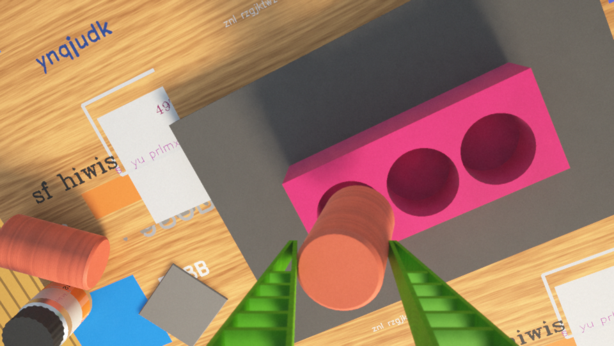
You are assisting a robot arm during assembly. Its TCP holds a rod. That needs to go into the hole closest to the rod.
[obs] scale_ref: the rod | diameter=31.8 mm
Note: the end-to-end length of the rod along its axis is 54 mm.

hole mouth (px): [351, 214]
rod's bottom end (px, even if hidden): [359, 218]
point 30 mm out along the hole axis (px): [352, 238]
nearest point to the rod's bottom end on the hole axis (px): [351, 229]
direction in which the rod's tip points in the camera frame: [0.23, -0.27, 0.93]
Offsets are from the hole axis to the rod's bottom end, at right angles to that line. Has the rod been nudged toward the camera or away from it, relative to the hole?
Toward it
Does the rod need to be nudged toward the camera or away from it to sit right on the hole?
Away from it
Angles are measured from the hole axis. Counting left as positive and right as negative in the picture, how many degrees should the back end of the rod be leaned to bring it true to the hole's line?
-9°
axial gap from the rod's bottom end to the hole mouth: 18.8 mm
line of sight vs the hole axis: 20 degrees
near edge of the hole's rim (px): [350, 181]
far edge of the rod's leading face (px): [360, 247]
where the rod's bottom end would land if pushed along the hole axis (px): [358, 204]
